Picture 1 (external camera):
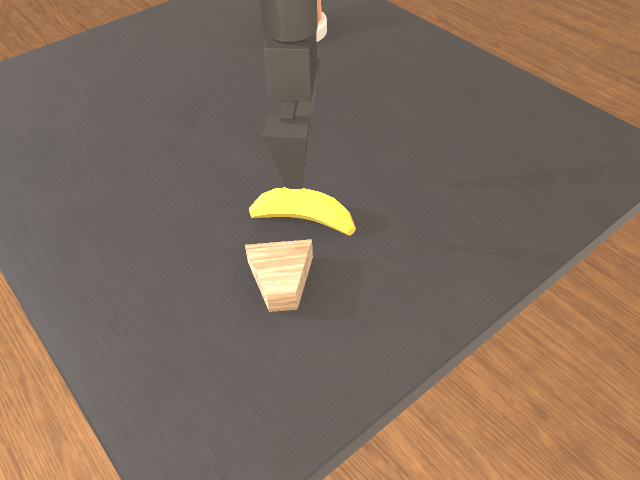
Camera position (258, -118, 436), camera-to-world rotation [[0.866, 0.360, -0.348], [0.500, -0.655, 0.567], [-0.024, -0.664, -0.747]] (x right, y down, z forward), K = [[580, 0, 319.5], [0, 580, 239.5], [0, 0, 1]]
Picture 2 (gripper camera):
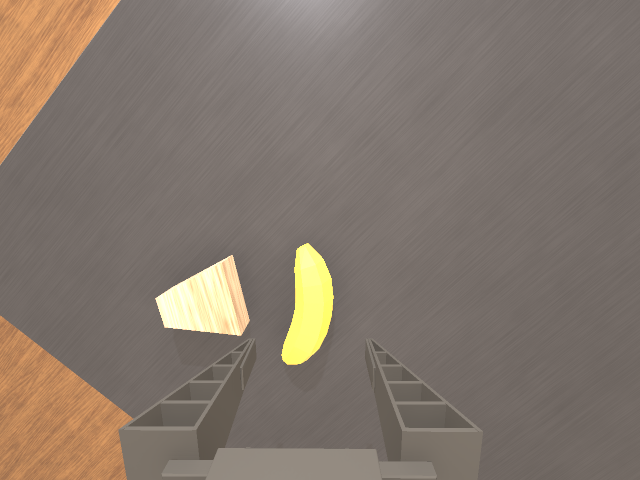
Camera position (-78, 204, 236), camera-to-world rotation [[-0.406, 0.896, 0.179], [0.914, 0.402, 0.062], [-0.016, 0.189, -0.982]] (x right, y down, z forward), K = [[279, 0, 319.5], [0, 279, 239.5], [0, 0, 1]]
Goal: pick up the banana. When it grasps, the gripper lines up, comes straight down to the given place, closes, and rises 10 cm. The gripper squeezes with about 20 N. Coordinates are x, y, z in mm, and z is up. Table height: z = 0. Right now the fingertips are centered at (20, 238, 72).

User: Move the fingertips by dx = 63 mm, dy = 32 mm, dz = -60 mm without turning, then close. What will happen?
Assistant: The fingers miss it, and close on air.

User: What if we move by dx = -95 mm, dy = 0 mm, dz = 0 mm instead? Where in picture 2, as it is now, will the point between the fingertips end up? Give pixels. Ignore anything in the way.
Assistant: (375, 214)

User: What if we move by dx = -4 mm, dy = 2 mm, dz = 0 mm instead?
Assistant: (315, 344)

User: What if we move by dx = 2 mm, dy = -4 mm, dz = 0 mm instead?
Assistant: (303, 348)

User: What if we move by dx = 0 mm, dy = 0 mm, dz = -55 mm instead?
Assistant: (313, 311)
